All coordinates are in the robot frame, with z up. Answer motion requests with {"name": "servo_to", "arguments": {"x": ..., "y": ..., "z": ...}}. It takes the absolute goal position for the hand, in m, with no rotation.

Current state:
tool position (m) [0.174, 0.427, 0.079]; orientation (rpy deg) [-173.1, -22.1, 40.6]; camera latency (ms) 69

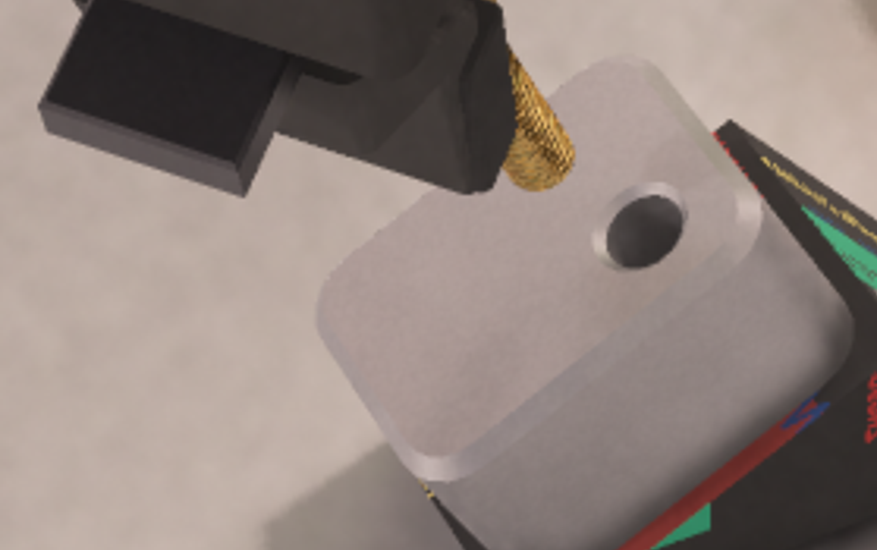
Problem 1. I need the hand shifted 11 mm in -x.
{"name": "servo_to", "arguments": {"x": 0.163, "y": 0.427, "z": 0.079}}
